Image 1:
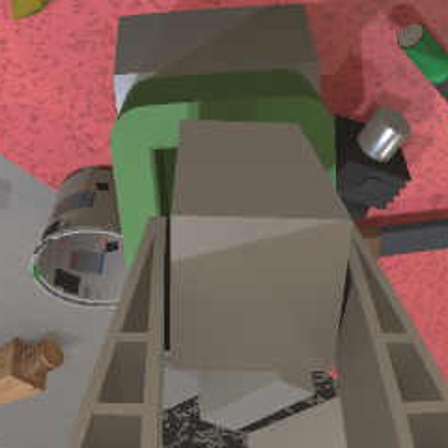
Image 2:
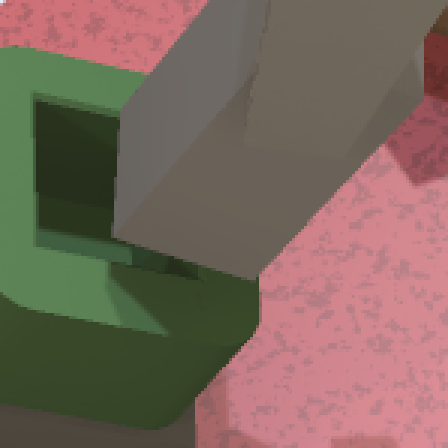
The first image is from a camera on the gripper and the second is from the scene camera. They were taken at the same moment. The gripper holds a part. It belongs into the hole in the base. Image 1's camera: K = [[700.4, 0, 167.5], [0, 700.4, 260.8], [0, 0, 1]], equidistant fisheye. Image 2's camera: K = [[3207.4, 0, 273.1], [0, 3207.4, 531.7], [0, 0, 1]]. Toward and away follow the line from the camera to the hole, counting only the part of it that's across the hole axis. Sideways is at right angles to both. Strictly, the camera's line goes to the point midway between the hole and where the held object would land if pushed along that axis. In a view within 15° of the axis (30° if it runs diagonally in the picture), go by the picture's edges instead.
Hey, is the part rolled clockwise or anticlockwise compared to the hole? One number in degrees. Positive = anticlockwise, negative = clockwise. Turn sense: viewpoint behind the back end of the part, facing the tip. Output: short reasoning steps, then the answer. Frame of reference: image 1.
Across its tip, its midline runs from (179, 176) to (294, 179)
Matched to the hole, that would run from (179, 181) to (294, 174)
So it's rolled about 5° clockwise
Answer: -5
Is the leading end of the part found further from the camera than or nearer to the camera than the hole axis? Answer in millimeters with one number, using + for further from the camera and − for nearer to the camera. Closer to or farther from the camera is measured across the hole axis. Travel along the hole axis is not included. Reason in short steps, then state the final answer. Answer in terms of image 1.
Image 1: tip at (237, 177), hole at (220, 204)
Image 2: tip at (186, 195), hole at (118, 186)
Let g be the gap along the axis, d the offset away from image 1's camera, and s the offset to the right in image 1
s ≈ 4.6 mm
In image 1 it looks -5.9 mm out along the axis: 0.38 g + 0.92 d - 0.03 s = -5.9
In image 2 it looks 5.9 mm out along the axis: 0.65 g - 0.43 d - 0.63 s = 5.9
Solving: g = 7.4 mm, d = -9.3 mm
Answer: -9.3
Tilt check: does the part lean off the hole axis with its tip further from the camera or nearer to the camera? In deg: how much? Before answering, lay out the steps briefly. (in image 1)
If it were straight, the part would be seen about 20° from end-on
It's seen about 18° from end-on
Its back end leans 20 - 18 = 2° nearer to the camera, so its tip points further from the camera
Answer: further, 2°
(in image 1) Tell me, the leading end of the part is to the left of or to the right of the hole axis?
right
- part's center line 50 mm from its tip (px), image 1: (253, 271)
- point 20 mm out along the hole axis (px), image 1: (223, 238)
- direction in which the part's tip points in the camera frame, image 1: [0.04, -0.42, 0.91]
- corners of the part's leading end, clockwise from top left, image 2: (120, 109), (257, 155), (252, 281), (112, 237)
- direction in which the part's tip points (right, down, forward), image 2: [-0.46, 0.42, 0.78]
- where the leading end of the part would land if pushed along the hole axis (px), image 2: (169, 217)
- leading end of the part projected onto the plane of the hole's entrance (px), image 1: (235, 167)
